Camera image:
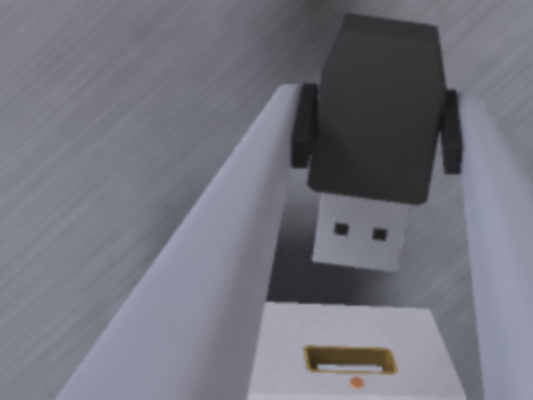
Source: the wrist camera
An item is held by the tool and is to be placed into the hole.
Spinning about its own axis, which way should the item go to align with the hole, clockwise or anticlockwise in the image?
It should go anticlockwise.

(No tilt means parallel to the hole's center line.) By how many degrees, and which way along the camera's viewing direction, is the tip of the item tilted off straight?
2° away from the camera

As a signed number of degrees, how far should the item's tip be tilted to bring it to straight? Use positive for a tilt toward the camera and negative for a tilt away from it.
+2°

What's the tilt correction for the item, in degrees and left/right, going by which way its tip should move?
2° left

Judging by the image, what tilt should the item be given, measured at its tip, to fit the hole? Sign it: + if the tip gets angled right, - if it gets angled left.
-2°

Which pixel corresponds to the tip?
[355, 259]

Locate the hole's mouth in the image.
[350, 359]

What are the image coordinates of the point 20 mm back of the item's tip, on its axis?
[375, 129]

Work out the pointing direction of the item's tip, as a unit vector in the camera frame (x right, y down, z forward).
[-0.14, 0.95, 0.29]

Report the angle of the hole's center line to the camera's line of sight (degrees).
55

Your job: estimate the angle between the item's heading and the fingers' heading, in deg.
96

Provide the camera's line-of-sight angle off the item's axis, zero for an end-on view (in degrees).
58

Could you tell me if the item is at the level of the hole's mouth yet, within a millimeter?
No

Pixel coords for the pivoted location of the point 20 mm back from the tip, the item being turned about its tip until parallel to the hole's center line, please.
[380, 127]

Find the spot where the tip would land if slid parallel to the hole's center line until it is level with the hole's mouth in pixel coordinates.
[336, 360]

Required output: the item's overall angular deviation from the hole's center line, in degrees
3
